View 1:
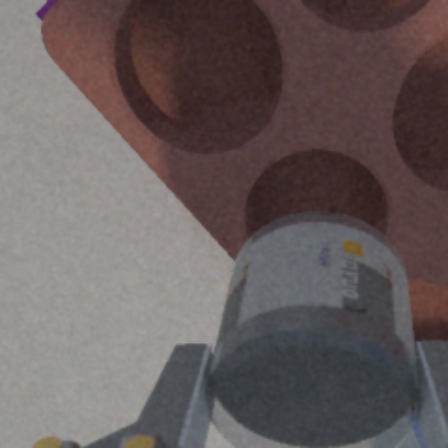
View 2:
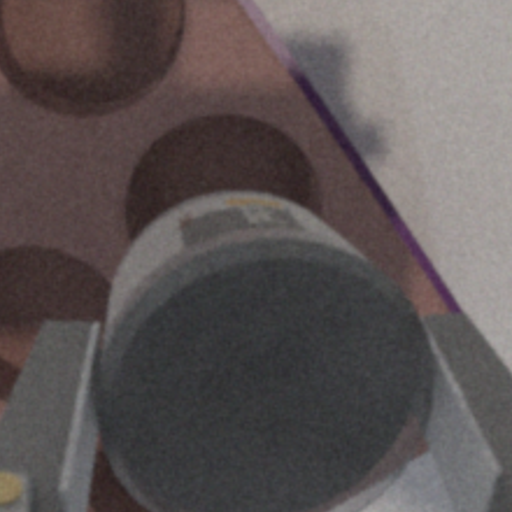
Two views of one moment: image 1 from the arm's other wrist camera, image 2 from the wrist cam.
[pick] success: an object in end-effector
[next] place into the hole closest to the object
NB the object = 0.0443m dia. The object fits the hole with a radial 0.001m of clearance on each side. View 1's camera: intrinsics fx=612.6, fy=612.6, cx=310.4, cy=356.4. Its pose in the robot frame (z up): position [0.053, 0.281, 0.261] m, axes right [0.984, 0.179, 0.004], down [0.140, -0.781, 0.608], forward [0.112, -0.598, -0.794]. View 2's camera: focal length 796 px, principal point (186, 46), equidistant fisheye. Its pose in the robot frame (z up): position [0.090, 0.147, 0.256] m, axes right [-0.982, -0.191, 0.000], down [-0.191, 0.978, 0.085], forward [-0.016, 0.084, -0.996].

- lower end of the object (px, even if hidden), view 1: (319, 283)
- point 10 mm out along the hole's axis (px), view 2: (226, 226)
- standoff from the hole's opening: 44.8 mm
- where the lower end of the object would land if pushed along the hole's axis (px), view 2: (223, 232)
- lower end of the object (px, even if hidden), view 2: (234, 310)
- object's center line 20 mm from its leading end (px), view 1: (316, 335)
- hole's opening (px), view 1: (316, 223)
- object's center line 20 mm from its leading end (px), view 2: (248, 347)
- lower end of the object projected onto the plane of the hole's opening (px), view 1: (317, 210)
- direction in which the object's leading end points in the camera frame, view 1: [0.05, -0.70, 0.71]
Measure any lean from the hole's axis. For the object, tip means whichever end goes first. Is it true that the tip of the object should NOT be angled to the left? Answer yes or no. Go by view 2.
yes
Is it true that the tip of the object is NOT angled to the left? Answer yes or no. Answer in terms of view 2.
no
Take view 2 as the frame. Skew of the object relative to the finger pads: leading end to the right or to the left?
left
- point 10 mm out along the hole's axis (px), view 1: (317, 237)
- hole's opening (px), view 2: (224, 213)
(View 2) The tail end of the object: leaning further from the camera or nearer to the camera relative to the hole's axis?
nearer
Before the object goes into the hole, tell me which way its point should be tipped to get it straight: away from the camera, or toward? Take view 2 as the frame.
Toward
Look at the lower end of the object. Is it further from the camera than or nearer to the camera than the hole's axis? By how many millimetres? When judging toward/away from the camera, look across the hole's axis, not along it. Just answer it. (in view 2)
further, 4.5 mm
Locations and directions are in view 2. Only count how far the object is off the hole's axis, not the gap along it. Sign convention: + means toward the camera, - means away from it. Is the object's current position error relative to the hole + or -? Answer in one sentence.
The error is -.
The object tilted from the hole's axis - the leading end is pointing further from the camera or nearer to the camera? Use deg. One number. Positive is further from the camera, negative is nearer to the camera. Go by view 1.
-7
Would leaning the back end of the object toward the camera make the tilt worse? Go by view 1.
No
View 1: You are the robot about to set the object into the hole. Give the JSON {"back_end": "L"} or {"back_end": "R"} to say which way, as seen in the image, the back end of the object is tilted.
{"back_end": "L"}
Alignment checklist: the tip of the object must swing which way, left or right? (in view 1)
left
